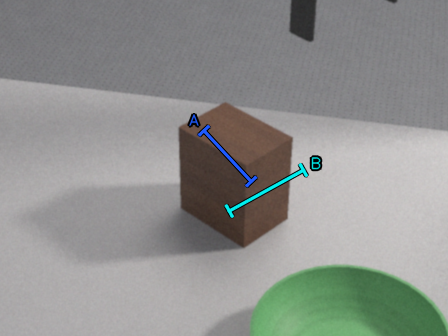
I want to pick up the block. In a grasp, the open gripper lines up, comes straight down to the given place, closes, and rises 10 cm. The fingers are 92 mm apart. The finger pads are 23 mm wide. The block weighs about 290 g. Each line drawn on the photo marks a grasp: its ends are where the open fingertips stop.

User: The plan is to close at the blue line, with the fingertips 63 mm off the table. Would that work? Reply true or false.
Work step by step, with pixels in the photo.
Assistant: Open fingertips: (203, 130) and (251, 181)
Way in: a finger hits the block at (243, 158).
Answer: false
